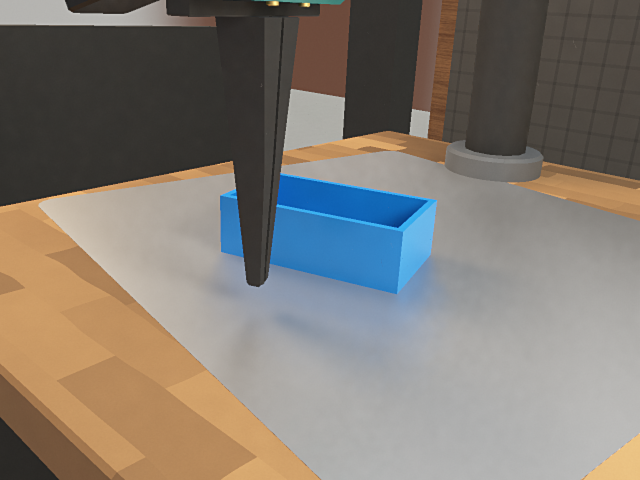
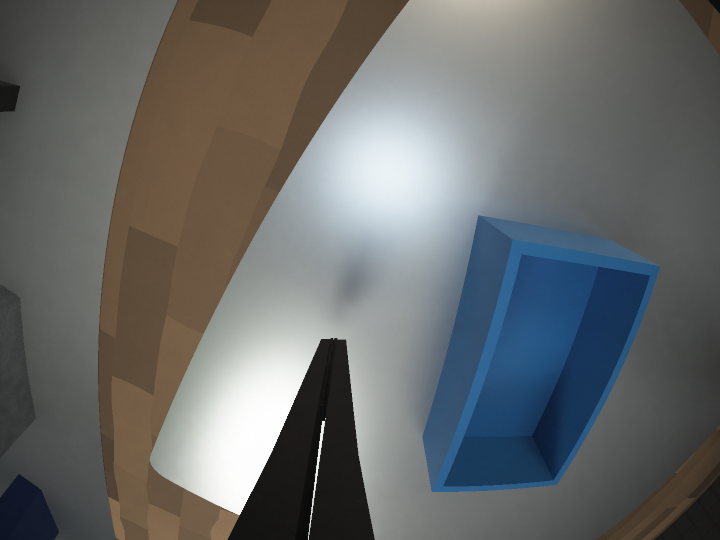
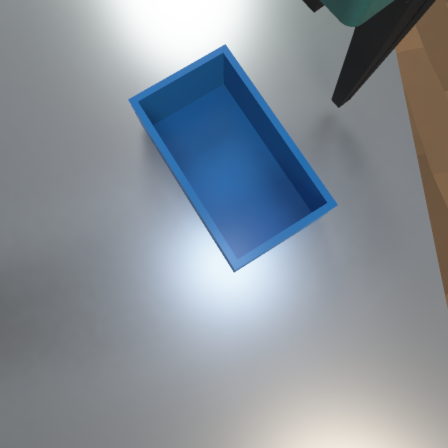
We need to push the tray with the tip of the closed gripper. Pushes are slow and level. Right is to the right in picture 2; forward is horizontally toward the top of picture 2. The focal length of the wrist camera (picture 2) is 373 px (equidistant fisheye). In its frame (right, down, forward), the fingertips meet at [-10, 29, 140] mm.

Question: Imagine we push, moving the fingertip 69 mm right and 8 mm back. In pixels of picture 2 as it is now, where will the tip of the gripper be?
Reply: [503, 358]

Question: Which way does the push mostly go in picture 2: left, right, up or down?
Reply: right

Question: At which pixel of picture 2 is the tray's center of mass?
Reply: [526, 364]

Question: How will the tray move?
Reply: It slides along with almost no turn.
